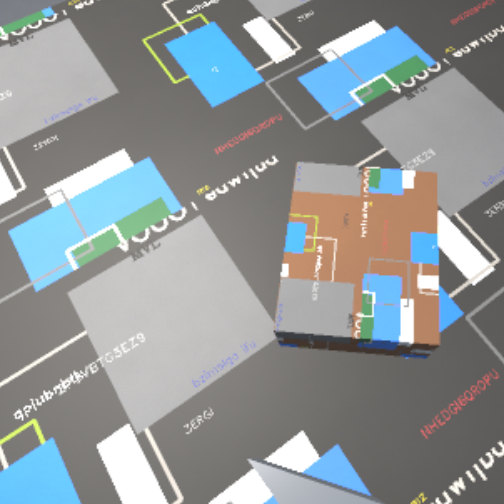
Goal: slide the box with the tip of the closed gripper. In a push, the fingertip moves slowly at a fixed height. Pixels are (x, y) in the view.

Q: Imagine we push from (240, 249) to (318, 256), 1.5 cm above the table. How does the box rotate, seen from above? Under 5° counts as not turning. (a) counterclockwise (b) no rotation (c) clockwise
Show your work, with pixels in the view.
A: In the view, it goes mostly right.
The center of mass is at (359, 257).
The push's line passes through the center of mass.
Pushing right, through the center of mass, slides it with almost no turn.
Answer: b
